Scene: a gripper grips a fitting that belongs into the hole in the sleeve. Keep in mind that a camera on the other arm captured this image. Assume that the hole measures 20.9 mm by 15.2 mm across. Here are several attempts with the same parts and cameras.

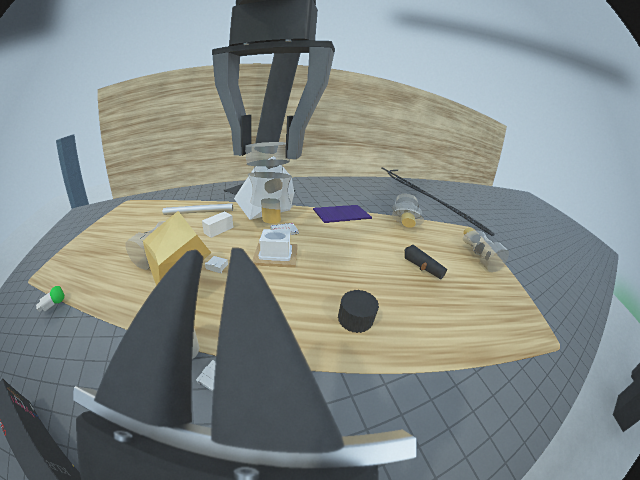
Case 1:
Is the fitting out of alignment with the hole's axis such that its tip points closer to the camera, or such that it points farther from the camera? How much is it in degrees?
3° closer

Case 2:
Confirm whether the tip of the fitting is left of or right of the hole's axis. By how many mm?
3 mm left

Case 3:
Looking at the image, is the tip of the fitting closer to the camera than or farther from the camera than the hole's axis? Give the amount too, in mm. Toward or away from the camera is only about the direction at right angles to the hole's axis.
2 mm farther
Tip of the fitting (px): (271, 220)

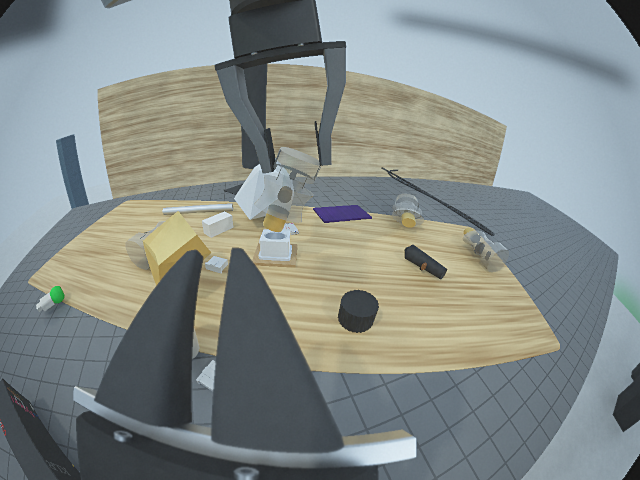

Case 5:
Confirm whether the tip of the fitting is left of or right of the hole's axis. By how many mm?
3 mm left

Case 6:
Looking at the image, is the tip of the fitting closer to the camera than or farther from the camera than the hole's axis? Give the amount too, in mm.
5 mm closer
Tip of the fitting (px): (272, 227)

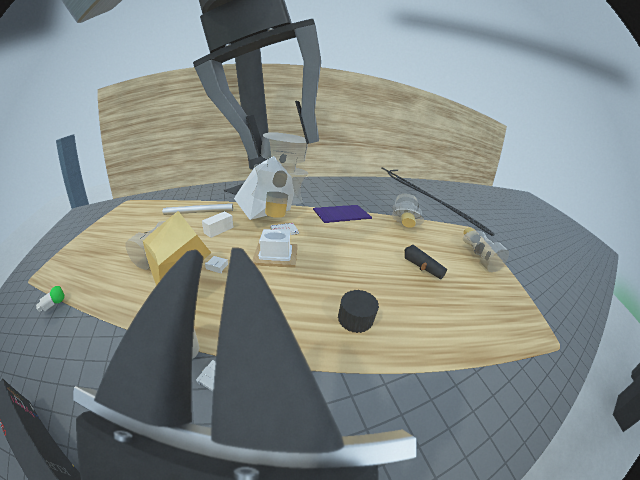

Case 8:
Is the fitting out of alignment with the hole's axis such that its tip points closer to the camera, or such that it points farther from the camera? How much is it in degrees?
5° farther

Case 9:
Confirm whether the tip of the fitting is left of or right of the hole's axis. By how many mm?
0 mm

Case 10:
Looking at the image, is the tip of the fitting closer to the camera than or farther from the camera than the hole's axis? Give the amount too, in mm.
0 mm
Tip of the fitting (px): (275, 213)

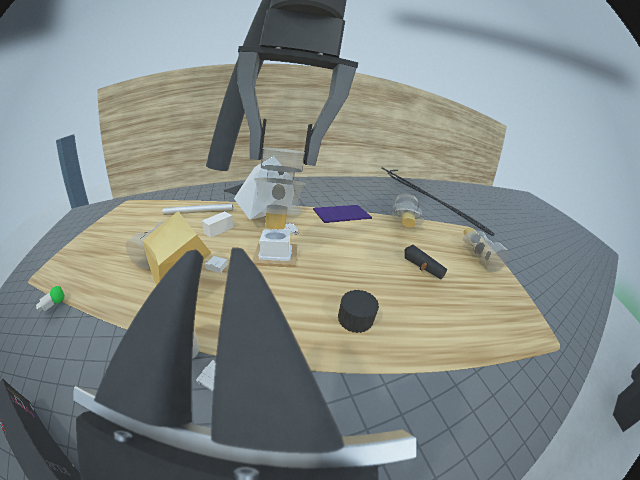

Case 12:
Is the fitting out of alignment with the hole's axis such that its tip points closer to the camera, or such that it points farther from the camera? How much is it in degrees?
6° closer

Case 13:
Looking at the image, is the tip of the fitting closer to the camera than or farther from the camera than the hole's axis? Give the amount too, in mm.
2 mm closer
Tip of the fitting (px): (275, 226)

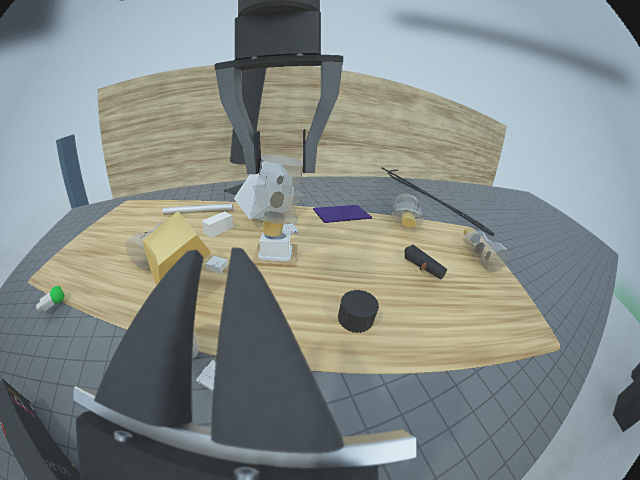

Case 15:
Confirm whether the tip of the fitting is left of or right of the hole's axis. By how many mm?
3 mm left
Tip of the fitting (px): (272, 232)

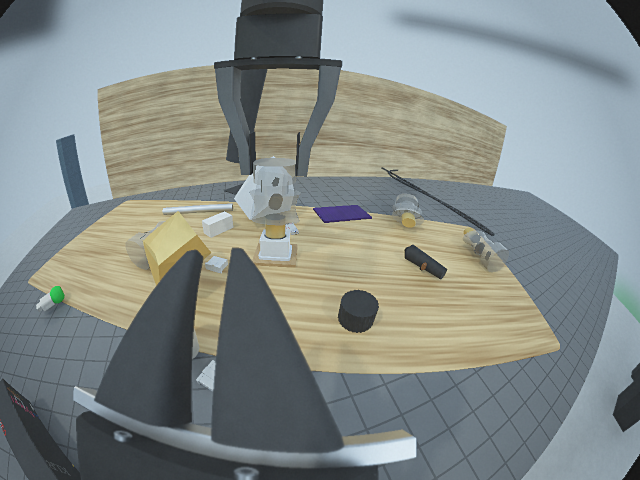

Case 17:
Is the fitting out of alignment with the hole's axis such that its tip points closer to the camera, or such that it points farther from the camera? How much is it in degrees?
0°

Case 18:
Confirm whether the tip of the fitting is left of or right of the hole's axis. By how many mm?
0 mm

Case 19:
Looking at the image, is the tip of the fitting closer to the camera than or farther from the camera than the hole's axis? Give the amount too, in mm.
0 mm
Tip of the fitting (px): (275, 235)

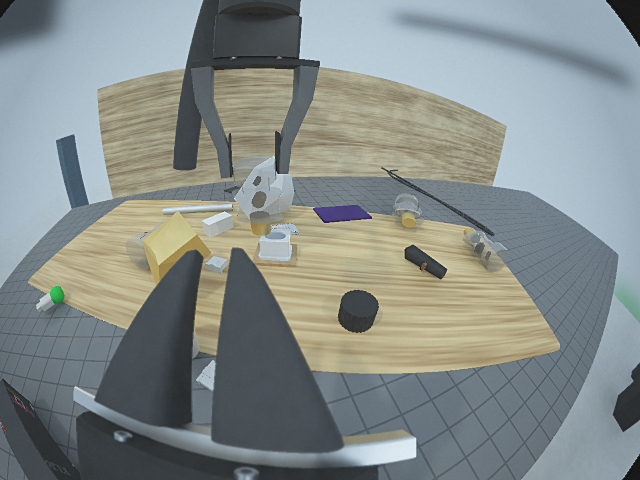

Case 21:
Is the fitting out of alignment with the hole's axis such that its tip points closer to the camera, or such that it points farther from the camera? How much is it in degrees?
5° farther

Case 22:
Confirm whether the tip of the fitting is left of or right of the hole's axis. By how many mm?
14 mm left

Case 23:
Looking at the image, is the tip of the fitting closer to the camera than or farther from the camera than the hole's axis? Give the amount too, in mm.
6 mm farther
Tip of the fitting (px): (261, 231)

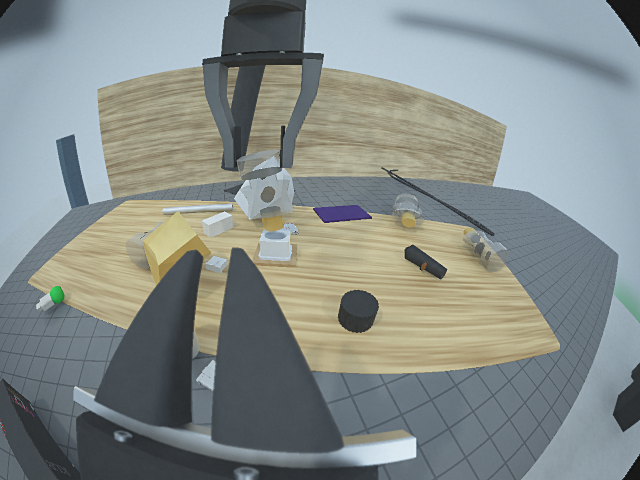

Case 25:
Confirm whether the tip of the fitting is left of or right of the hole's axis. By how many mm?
1 mm left

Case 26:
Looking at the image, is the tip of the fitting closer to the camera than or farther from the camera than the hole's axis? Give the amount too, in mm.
2 mm farther
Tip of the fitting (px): (274, 228)
